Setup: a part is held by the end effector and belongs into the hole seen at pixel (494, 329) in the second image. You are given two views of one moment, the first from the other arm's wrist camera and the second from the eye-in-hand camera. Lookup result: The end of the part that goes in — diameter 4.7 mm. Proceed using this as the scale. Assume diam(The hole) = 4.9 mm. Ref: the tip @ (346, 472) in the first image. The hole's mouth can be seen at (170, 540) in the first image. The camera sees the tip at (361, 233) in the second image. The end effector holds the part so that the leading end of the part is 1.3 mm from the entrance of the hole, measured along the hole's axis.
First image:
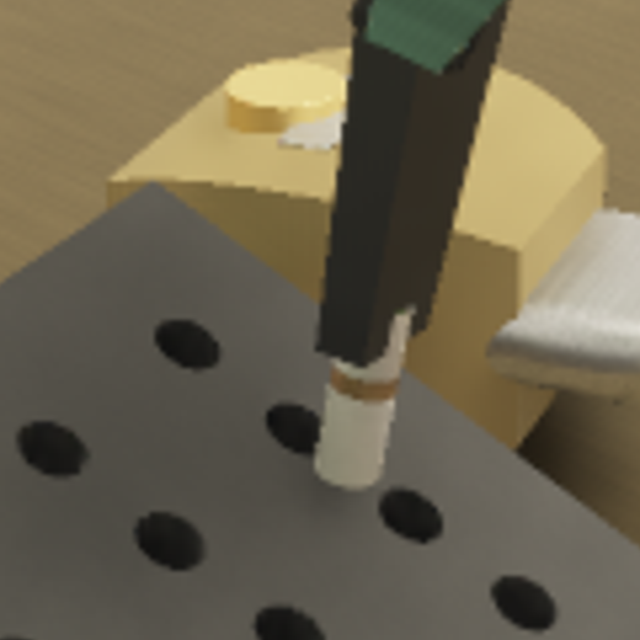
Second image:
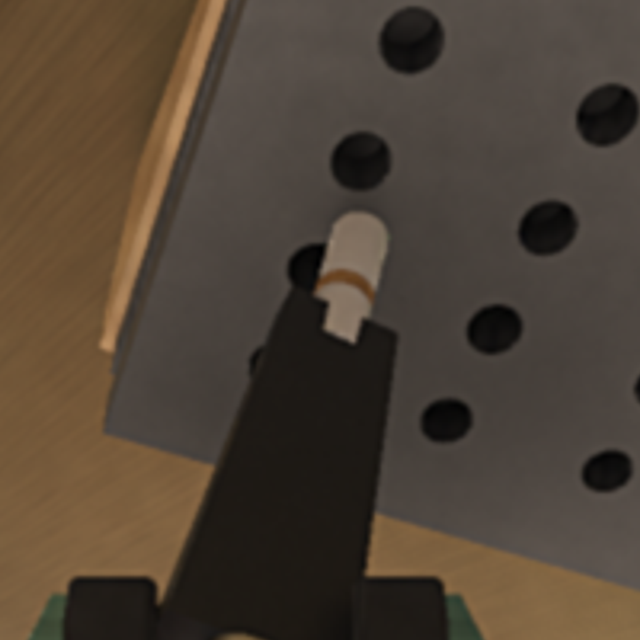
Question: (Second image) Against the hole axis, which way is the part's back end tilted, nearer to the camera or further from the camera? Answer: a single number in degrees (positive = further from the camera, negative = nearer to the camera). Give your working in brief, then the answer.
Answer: Tip at (361, 233)
30 mm back along its center line: (285, 516)
If it were straight, that would be at (383, 437)
The difference has a component of 73.7 px further from the camera
At about 11.55 px/mm, that's 73.7 / 11.55 = 6.4 mm
Its back end leans asin(6.4 / 30) = 12° that way, so its tip points nearer to the camera
So: 12
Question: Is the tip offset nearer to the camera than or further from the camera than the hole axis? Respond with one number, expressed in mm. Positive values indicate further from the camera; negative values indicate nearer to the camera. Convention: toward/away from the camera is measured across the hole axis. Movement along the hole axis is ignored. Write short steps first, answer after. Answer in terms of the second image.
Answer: The second image: tip at (361, 233), hole at (494, 329)
The first image: tip at (346, 472), hole at (170, 540)
Let g be the gap along the axis, d the offset away from the second image's camera, and s the offset to the right in the second image
s ≈ -9.8 mm
In the second image it looks -10.5 mm out along the axis: 0.52 g + 0.85 d + 0.06 s = -10.5
In the first image it looks 9.9 mm out along the axis: 0.74 g - 0.22 d - 0.63 s = 9.9
Solving: g = 1.3 mm, d = -12.5 mm
So: -12.5
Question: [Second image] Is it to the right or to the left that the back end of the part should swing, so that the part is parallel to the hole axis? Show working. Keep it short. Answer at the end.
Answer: Tip at (361, 233)
30 mm back along its center line: (285, 516)
If it were straight, that would be at (383, 437)
The difference has a component of 116.9 px to the left
At about 14.0 px/mm, that's 116.9 / 14.0 = 8.4 mm
Its back end leans asin(8.4 / 30) = 16° that way, so its tip points to the right
So: Right
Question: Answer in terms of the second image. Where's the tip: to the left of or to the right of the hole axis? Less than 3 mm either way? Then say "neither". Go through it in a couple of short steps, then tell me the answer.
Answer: Tip at (361, 233), hole at (494, 329)
Gap along the axis ≈ 1.3 mm
Pushed straight in, it lands at (360, 226)
Its miss has a component of 114.4 px to the left
Scale that way ≈ 11.7 px/mm
Offset = 114.4 / 11.7 = 9.8 mm
So: Left
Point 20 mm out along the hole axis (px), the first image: (286, 331)
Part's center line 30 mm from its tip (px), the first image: (421, 76)
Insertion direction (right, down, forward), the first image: [-0.44, 0.74, 0.51]
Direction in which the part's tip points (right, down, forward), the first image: [-0.19, 0.92, 0.33]
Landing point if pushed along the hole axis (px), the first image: (339, 484)
